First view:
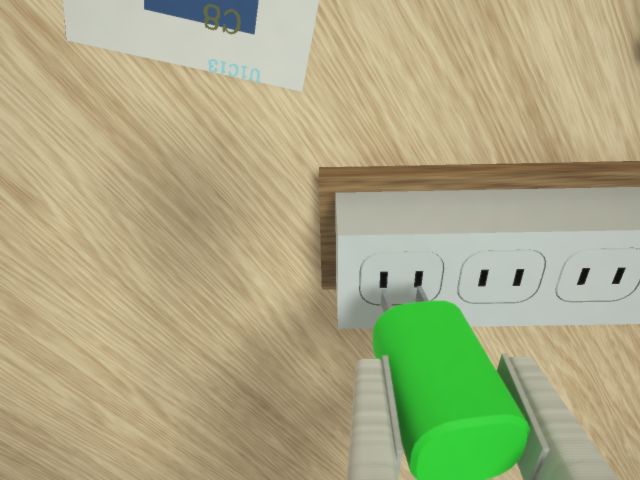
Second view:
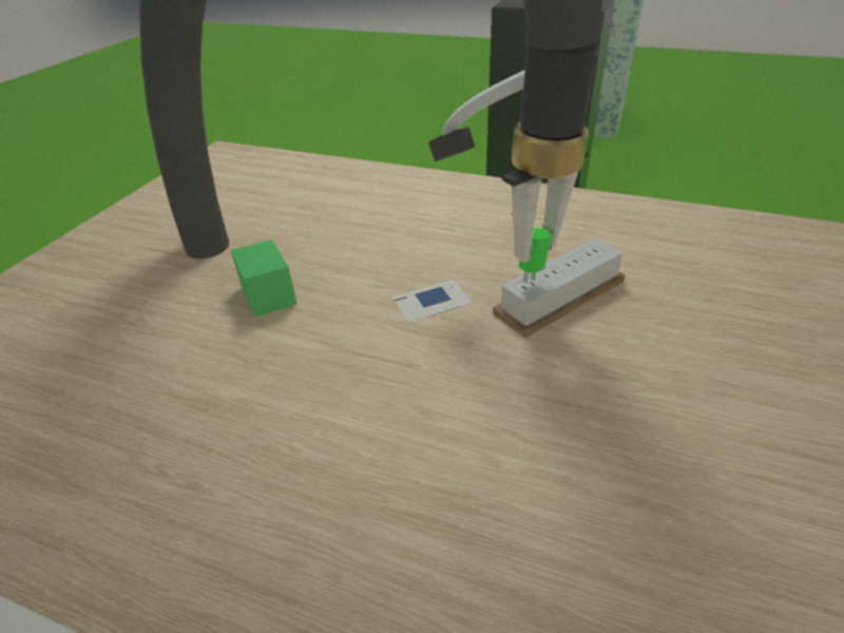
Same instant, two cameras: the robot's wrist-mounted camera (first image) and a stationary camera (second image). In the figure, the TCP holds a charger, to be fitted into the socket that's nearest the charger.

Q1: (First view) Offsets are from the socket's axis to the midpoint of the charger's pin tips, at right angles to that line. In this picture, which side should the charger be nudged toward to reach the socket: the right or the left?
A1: It should be nudged toward the right.
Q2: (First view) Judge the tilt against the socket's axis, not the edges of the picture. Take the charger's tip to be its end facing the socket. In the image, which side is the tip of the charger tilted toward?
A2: Left
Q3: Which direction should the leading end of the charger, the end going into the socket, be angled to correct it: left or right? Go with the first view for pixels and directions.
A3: right
